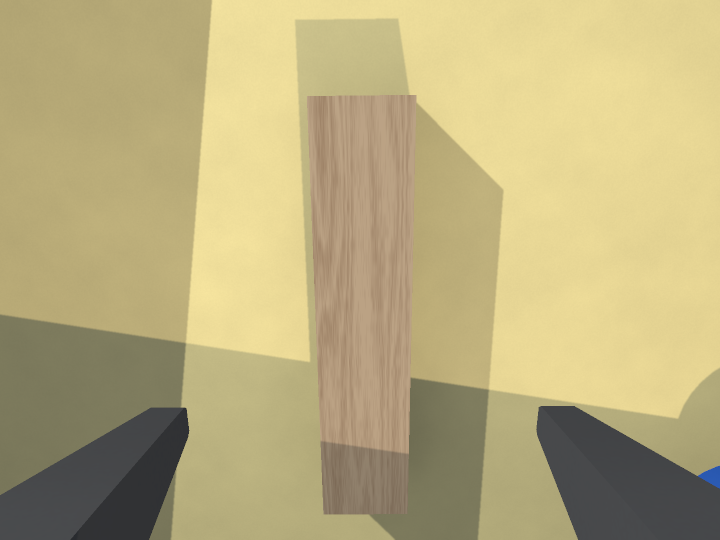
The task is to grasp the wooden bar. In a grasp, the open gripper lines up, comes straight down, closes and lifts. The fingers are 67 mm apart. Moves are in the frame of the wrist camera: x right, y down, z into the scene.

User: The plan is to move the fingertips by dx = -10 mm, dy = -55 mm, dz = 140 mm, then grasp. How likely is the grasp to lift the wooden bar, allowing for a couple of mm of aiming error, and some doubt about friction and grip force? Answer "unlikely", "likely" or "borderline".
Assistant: borderline

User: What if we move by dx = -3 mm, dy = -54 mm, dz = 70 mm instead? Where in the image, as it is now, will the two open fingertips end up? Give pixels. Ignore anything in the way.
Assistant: [250, 192] and [456, 191]

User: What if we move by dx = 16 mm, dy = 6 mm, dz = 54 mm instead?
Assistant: [302, 386] and [529, 386]

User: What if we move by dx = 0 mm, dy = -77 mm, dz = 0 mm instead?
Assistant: [187, 20] and [537, 17]

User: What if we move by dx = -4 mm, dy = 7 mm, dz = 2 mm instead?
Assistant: [171, 452] and [515, 451]
